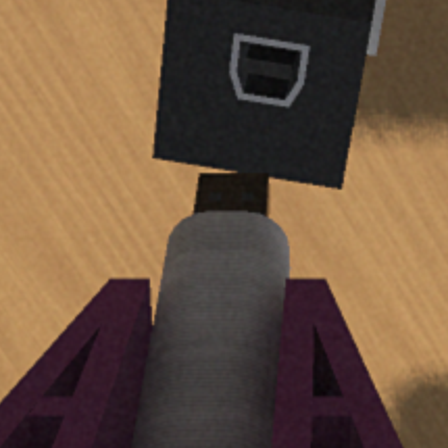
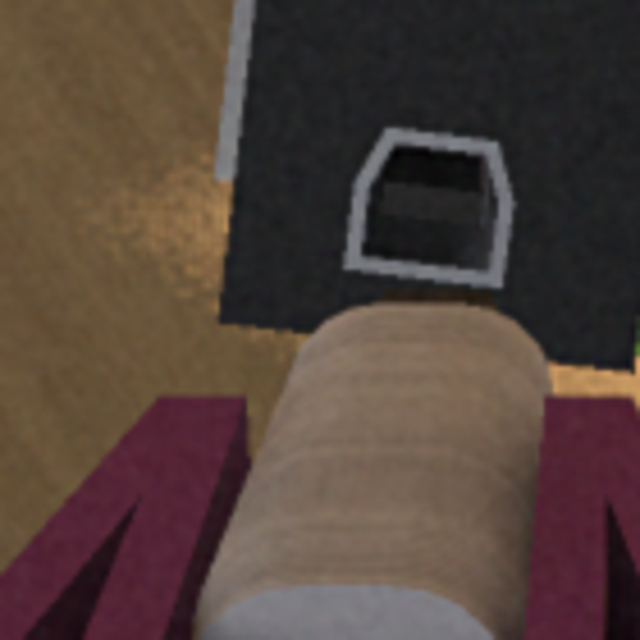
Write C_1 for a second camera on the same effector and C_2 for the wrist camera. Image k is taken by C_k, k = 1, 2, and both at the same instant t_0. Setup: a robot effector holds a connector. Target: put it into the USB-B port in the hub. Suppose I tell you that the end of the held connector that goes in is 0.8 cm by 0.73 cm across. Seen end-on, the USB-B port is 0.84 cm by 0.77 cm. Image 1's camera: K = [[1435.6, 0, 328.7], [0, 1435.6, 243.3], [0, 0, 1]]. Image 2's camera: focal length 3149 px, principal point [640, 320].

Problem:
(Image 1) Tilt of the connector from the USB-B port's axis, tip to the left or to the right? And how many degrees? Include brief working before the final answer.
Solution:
Tip at [235, 199]
30 mm back along its center line: [218, 355]
If it were straight, that would be at [195, 351]
The difference has a component of 22.7 px to the right
At about 10.21 px/mm, that's 22.7 / 10.21 = 2.2 mm
Its tail end leans asin(2.2 / 30) = 4° that way, so its tip points to the left
So: 4 degrees left
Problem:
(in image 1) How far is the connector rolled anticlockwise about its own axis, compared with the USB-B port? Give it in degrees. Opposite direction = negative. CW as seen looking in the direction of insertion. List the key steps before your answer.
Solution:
Across its tip, its midline runs from [200, 199] to [269, 199]
Matched to the USB-B port, that would run from [200, 194] to [269, 203]
So it's rolled about 8° anticlockwise
So: 8
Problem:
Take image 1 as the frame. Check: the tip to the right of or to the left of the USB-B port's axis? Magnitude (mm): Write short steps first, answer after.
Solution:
Tip at [235, 199], USB-B port at [267, 71]
Gap along the axis ≈ 34.9 mm
Pushed straight in, it lands at [268, 71]
Its miss has a component of 0.6 px to the right
Scale that way ≈ 7.35 px/mm
Offset = 0.6 / 7.35 = 0.1 mm
So: 0.1 mm right
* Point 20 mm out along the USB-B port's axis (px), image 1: [250, 139]
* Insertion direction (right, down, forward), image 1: [0.07, -0.53, 0.85]
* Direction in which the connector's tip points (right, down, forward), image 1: [0.00, -0.54, 0.84]
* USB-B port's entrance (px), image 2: [432, 206]
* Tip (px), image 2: [437, 354]
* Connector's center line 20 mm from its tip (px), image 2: [411, 463]
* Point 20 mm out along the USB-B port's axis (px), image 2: [436, 285]
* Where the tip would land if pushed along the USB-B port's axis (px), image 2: [431, 206]
